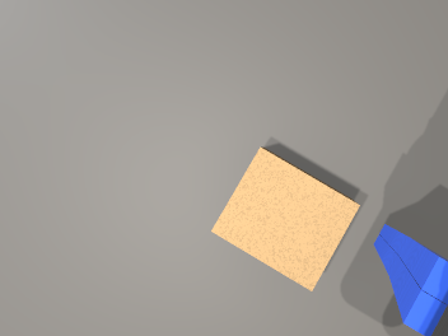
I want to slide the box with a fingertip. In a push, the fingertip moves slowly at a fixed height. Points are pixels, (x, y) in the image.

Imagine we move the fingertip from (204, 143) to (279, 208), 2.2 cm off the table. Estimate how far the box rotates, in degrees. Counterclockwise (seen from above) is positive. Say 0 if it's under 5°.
0
